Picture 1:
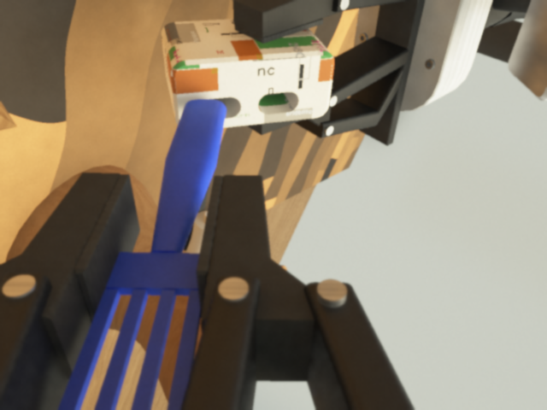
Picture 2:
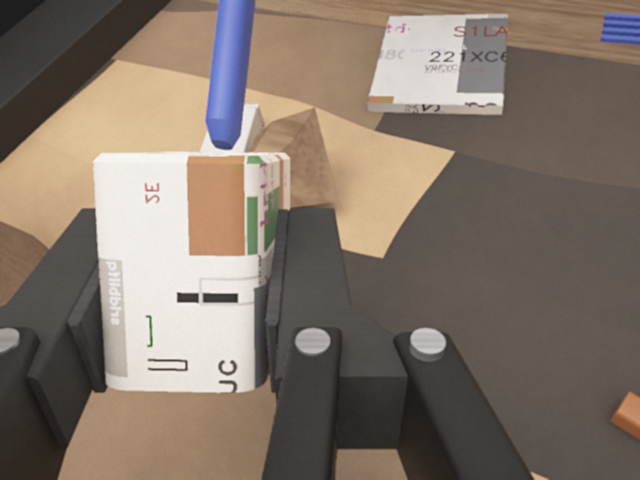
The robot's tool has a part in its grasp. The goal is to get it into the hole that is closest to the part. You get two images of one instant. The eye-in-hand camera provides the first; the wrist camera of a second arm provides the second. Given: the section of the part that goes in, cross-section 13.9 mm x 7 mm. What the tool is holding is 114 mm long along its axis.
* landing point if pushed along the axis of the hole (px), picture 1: (206, 102)
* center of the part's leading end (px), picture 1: (206, 104)

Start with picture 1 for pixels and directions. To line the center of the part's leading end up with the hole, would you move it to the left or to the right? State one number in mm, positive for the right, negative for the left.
3.8

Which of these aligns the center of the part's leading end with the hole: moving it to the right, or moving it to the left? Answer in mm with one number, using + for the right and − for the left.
3.8
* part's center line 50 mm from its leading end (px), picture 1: (184, 187)

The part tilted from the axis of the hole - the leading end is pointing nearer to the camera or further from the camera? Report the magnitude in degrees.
further, 8°

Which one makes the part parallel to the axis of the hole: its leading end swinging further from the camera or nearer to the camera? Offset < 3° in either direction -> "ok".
nearer
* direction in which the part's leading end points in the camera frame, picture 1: [0.00, -0.59, 0.81]

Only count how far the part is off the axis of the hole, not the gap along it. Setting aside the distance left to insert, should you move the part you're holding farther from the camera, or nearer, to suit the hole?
Farther
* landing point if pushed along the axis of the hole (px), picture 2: (221, 152)

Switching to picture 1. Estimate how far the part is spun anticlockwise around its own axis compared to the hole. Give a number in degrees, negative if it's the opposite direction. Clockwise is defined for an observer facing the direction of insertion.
1
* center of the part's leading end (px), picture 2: (221, 145)
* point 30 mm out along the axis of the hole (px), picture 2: (201, 7)
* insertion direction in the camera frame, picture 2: [-0.01, 0.99, 0.16]
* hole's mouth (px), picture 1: (219, 108)
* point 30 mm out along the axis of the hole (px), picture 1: (237, 157)
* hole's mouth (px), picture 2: (204, 152)

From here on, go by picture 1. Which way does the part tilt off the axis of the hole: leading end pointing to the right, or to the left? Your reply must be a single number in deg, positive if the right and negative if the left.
14

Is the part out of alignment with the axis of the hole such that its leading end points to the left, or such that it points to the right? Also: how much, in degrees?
right, 14°
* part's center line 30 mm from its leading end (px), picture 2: (235, 19)
